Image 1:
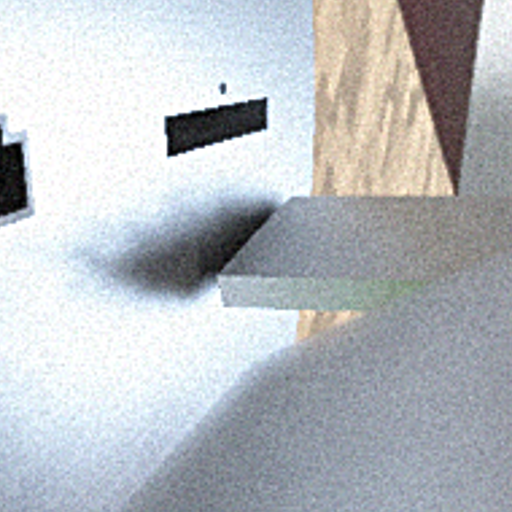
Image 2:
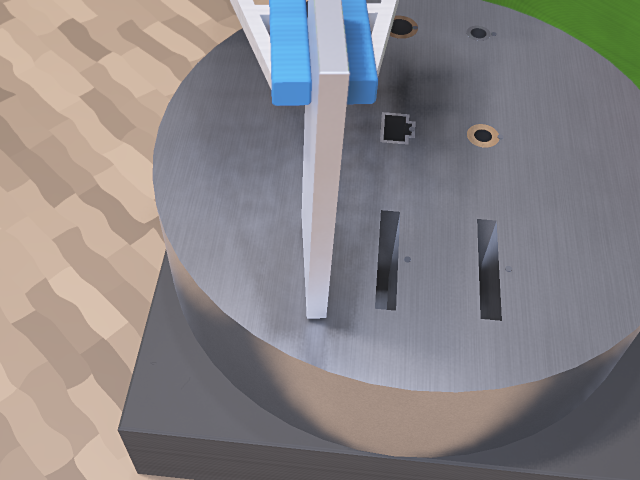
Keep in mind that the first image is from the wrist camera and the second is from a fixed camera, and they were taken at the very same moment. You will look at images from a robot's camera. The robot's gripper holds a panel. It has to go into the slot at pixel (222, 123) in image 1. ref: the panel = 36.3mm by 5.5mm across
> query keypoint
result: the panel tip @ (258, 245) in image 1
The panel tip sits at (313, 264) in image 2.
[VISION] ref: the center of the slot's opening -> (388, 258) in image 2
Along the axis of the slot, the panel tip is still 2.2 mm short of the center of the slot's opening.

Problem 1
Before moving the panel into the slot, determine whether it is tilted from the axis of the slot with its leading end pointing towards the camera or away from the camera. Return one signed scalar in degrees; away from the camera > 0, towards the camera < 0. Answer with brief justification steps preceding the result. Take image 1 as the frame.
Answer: If it were straight, the panel would be seen about 65° from end-on
It's seen about 67° from end-on
Its tail end leans 67 - 65 = 2° away from the camera, so its leading end points towards the camera
So: -2

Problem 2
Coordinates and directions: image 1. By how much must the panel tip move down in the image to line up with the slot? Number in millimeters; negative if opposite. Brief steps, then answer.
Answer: Leading end at (258, 245), slot at (222, 123)
Gap along the axis ≈ 2.2 mm
Pushed straight in, it lands at (247, 244)
Its miss has a component of 120.8 px down in the image
Scale that way ≈ 5.88 px/mm
Offset = 120.8 / 5.88 = 20.5 mm
So: -20.5

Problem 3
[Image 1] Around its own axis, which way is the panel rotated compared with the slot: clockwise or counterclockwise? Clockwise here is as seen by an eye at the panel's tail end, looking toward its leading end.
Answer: counterclockwise

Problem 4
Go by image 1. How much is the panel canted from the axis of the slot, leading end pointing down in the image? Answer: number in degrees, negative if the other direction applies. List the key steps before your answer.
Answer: Leading end at (258, 245)
30 mm back along its center line: (422, 247)
If it were straight, that would be at (421, 252)
The difference has a component of 4.3 px up in the image
At about 5.93 px/mm, that's 4.3 / 5.93 = 0.7 mm
Its tail end leans asin(0.7 / 30) = 1° that way, so its leading end points down in the image
So: 1

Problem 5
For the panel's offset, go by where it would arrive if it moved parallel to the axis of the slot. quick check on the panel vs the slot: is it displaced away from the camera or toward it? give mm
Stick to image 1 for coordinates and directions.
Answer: away from the camera, 10.7 mm

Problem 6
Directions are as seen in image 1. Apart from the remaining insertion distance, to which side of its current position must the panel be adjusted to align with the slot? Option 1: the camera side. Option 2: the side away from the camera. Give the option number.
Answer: 1
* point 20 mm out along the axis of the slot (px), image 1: (334, 123)
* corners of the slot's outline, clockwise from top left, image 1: (164, 116), (267, 96), (268, 129), (166, 158)
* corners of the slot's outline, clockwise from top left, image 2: (380, 210), (400, 211), (396, 310), (374, 308)
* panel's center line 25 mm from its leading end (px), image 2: (316, 215)
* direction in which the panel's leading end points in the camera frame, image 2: [-0.03, 0.56, 0.83]
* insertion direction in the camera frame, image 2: [-0.02, 0.60, 0.80]
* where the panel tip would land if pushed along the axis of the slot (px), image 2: (313, 268)

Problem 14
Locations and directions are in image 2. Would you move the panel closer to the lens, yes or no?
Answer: No

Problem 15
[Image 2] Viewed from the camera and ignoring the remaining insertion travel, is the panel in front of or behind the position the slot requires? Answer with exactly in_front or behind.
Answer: in_front
